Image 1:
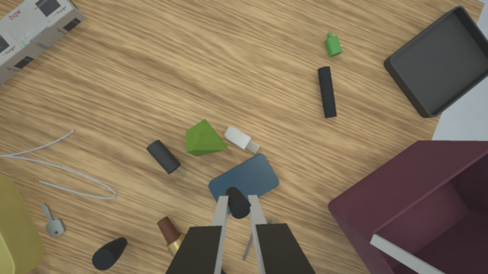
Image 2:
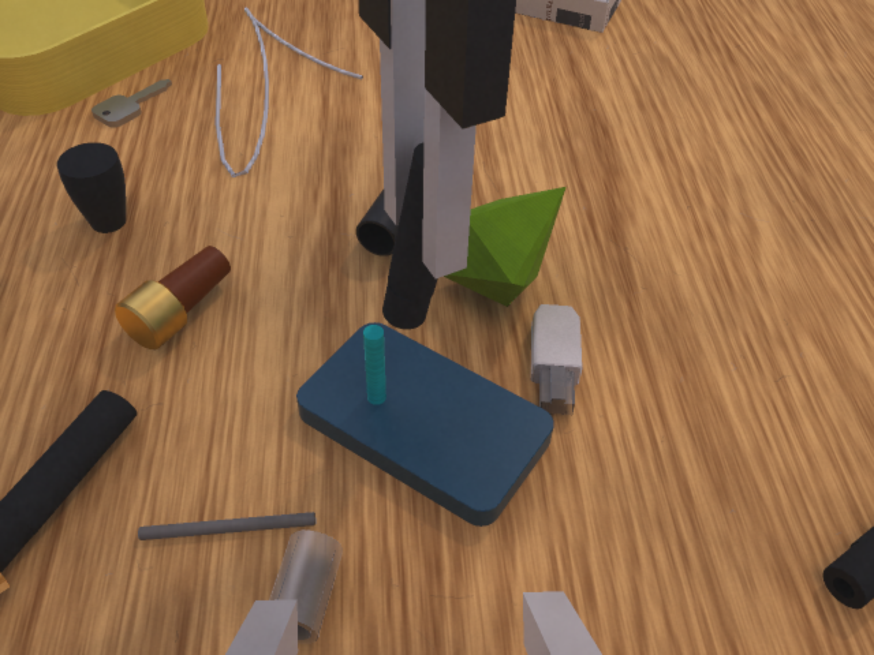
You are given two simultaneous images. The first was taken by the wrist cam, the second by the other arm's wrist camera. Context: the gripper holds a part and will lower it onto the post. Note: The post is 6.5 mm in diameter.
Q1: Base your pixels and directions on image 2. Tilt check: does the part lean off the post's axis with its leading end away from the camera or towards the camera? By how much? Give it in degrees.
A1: 4° away
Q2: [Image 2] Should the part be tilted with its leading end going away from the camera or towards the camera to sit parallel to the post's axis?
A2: Towards
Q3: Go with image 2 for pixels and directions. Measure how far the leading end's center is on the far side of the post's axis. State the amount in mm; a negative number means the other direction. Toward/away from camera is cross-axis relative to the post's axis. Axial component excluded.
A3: 6.7
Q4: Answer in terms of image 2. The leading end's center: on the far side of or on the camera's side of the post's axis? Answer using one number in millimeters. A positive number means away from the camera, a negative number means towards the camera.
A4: 6.7
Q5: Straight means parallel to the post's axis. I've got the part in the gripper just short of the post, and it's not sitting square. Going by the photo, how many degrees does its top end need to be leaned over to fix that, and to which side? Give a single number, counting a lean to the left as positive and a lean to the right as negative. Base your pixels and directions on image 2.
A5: 9°
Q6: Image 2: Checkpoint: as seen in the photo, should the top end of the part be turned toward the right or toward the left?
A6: left
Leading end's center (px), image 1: x=232, y=193
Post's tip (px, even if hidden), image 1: x=234, y=204
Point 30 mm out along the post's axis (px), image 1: x=234, y=216
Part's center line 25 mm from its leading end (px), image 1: x=235, y=198
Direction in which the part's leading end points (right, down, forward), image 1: [-0.16, 0.12, 0.98]
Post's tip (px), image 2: x=373, y=332
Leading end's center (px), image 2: x=404, y=312
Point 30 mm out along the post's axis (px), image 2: x=370, y=263
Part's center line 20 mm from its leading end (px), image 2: x=414, y=270
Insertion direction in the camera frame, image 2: [-0.02, 0.67, 0.74]
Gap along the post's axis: 1.5 mm
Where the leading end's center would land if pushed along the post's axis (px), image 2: x=404, y=315
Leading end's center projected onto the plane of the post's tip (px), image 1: x=232, y=193
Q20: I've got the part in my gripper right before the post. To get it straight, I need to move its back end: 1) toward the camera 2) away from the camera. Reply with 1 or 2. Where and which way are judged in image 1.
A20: 2
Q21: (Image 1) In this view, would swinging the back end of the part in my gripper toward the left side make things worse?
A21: No
